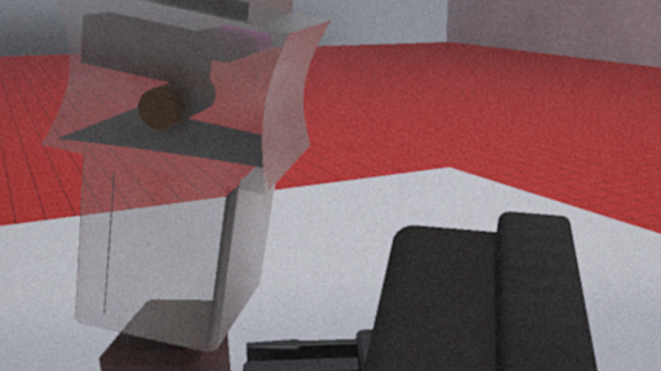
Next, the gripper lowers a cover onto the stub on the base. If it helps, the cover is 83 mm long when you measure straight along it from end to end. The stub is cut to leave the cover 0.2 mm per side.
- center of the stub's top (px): (165, 322)
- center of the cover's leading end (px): (176, 300)
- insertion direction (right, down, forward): [0.00, 0.92, 0.39]
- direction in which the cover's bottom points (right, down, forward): [-0.20, 0.90, 0.40]
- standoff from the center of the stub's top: 3.4 mm
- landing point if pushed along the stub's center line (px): (178, 322)
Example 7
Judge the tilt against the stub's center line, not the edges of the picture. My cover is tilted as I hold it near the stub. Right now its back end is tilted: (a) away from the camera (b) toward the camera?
b
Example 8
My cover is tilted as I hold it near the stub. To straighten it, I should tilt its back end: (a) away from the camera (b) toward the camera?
a
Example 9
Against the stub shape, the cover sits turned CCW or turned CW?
CW
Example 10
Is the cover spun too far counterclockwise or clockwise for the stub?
Clockwise
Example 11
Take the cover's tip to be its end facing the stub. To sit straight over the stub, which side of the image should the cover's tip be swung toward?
Right
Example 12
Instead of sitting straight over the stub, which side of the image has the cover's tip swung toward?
Left
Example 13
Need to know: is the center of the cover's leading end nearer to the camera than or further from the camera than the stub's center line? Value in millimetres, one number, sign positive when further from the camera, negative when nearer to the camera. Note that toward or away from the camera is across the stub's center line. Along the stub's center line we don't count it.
-0.5
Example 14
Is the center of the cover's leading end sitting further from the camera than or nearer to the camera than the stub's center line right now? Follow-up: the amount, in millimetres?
0.5 mm nearer
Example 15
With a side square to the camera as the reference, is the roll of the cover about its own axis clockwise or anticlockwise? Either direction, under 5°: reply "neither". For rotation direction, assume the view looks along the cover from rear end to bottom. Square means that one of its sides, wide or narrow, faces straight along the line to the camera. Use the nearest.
clockwise
